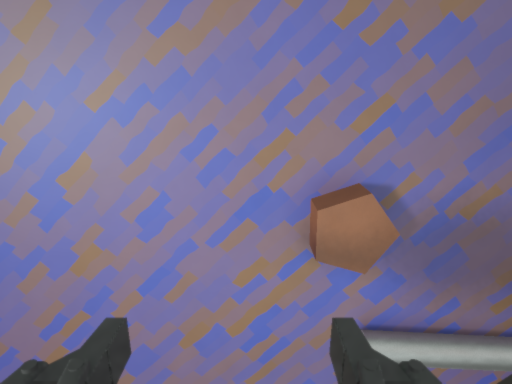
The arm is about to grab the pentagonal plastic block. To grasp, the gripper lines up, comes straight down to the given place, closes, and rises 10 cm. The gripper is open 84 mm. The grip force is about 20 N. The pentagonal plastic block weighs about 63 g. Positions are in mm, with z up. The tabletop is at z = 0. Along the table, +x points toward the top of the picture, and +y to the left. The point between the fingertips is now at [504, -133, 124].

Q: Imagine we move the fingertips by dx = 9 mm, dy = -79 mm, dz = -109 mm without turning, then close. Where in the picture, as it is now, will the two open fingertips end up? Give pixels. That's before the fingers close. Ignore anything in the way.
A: [290, 219] and [404, 219]

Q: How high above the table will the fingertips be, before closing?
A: 15 mm

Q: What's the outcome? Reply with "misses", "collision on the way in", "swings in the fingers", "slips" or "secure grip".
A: secure grip

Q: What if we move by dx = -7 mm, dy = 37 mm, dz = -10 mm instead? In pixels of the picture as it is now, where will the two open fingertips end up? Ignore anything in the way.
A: [58, 331] and [243, 331]

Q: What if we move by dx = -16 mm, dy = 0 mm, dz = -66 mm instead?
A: [171, 281] and [305, 281]

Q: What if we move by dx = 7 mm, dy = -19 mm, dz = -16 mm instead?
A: [182, 298] and [365, 298]
